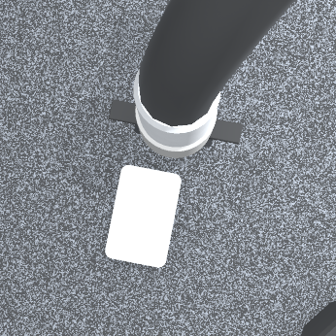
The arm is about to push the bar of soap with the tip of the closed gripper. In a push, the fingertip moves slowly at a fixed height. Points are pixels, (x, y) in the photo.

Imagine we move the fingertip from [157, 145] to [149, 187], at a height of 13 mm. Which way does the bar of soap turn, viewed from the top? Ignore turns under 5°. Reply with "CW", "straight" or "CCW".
straight

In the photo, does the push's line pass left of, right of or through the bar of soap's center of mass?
Through it

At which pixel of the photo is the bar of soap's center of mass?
[144, 216]

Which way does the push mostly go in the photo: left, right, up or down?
down
